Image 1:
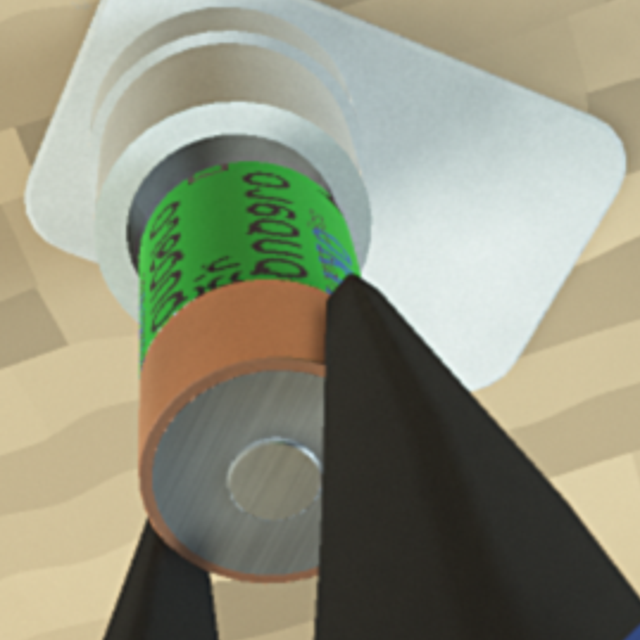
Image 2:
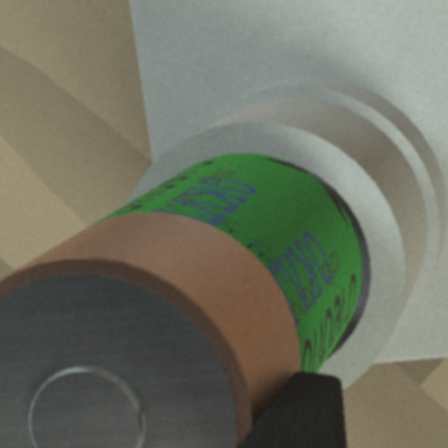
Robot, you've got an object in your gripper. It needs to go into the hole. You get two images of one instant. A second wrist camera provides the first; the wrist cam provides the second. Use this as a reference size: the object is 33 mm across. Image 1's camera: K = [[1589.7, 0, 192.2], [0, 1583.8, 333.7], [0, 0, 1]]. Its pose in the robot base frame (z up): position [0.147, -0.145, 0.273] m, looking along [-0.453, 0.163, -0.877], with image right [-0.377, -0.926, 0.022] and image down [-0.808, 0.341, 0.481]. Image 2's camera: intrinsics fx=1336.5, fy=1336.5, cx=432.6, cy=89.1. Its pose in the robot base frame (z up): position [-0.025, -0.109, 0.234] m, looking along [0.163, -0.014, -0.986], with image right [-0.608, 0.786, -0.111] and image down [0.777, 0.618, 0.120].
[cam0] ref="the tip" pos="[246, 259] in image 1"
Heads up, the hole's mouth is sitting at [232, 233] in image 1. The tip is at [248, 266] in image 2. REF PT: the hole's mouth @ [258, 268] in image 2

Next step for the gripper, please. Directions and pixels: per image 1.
Move the object 2 mm to the left and 1 mm toward the viewer. Then slide it straight in.
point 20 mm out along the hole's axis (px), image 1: [239, 291]
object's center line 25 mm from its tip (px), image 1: [256, 335]
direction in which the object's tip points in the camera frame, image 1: [-0.03, -0.48, 0.88]
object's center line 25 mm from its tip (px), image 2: [197, 316]
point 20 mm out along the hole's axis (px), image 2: [222, 306]
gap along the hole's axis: 7 mm
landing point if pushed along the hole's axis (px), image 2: [259, 254]
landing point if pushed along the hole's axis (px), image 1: [243, 240]
